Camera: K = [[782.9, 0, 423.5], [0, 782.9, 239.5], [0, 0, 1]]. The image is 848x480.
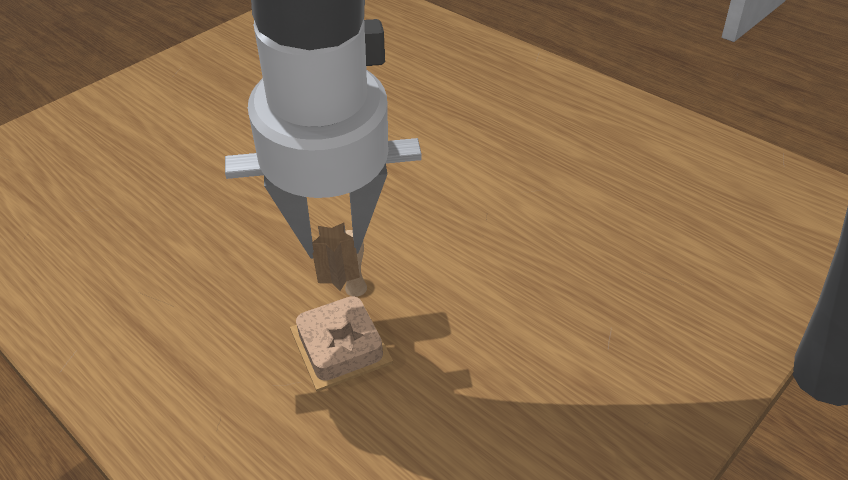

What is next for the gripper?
Roll the grasped insert 15° anticlockwise, as seen from its tail end. Shift the grasped insert 2.8 mm to the left and 12.5 mm further from the camera. Then slide it straight in.
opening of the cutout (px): (344, 336)
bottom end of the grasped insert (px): (338, 276)
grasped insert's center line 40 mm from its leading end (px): (332, 236)
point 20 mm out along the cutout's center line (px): (341, 320)
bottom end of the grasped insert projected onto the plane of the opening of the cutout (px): (349, 347)
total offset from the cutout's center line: 12.8 mm
